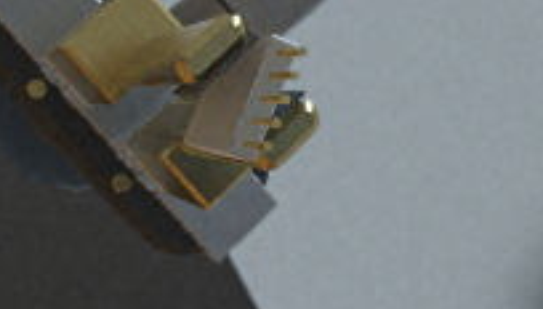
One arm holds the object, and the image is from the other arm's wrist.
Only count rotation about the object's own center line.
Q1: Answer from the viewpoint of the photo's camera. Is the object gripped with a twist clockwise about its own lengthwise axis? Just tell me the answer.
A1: No
